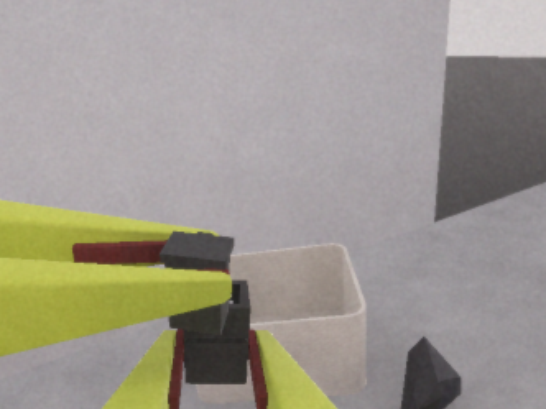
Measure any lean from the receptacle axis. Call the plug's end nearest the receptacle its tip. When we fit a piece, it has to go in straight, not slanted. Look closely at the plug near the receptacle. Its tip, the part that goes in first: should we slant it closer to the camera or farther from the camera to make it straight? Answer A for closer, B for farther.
A
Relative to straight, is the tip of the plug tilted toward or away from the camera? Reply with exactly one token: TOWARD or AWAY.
AWAY
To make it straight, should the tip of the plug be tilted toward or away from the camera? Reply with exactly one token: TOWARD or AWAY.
TOWARD
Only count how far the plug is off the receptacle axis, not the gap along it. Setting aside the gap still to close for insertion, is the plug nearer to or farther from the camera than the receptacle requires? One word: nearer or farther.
nearer
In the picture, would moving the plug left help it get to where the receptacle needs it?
No
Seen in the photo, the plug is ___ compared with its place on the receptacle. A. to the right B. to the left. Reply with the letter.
B
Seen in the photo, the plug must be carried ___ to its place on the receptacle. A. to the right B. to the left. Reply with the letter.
A
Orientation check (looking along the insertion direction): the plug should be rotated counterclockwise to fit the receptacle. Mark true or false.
True
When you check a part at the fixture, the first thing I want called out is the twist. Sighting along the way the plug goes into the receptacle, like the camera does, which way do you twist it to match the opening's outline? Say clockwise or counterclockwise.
counterclockwise
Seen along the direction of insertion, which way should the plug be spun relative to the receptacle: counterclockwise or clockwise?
It should be spun counterclockwise.
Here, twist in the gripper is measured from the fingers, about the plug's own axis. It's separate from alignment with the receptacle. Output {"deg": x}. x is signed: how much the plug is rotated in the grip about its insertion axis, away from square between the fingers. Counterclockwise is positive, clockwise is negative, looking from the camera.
{"deg": -18}
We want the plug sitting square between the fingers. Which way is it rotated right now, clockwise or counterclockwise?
Right now it's rotated clockwise, by 18°.
